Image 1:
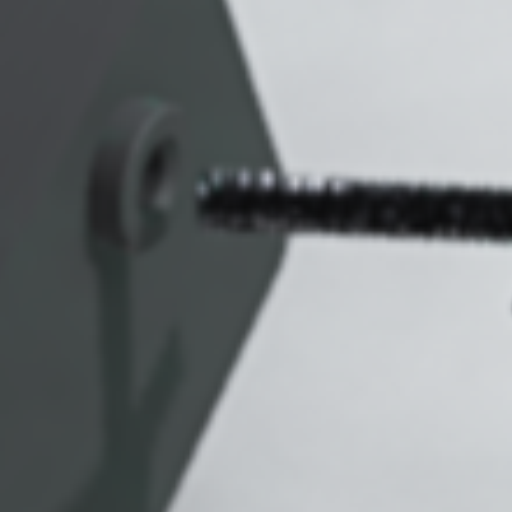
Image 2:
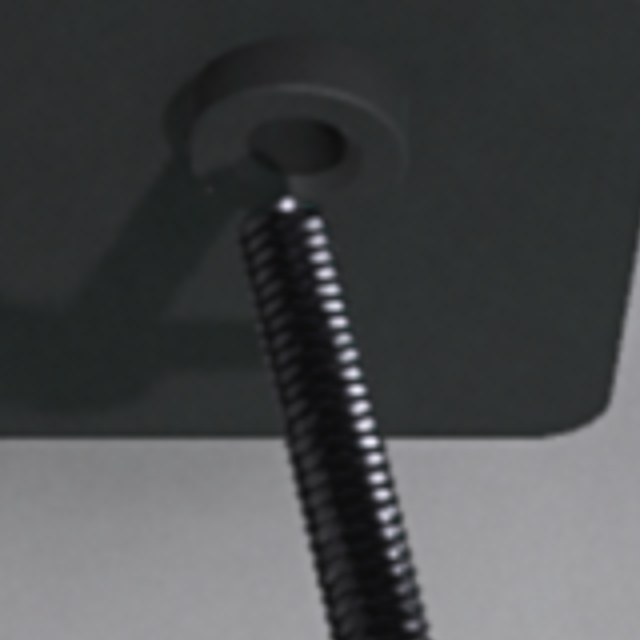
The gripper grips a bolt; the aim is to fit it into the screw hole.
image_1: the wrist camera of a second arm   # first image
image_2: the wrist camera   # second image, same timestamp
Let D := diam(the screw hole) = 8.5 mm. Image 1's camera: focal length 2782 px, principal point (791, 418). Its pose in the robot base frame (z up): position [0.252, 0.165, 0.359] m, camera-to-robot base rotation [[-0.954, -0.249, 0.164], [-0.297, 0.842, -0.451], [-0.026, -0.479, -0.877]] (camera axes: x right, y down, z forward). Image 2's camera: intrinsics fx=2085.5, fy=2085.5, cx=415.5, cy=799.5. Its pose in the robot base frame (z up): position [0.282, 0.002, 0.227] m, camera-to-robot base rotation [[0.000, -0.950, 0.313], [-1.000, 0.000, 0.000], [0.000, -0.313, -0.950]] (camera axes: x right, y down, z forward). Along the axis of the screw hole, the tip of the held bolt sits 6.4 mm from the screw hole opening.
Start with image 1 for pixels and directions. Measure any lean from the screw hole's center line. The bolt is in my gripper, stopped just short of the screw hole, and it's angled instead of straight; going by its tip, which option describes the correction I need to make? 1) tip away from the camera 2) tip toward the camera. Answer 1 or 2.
1
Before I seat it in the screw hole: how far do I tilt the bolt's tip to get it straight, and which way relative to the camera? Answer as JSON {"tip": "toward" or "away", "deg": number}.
{"tip": "away", "deg": 6}
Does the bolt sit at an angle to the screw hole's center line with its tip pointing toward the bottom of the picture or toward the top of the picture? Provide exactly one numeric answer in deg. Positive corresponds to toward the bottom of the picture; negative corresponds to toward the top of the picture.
11
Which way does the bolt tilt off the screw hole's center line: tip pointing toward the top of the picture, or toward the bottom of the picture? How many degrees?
Down, 11 degrees
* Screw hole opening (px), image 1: (159, 180)
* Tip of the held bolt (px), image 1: (204, 200)
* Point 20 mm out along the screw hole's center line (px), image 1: (312, 219)
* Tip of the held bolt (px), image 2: (282, 225)
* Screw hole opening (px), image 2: (297, 159)
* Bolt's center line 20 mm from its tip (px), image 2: (333, 438)
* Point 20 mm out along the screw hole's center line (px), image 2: (292, 373)
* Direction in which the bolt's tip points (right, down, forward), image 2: [-0.22, -0.92, 0.31]
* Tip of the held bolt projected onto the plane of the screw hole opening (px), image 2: (284, 159)
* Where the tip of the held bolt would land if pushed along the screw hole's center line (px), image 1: (155, 187)
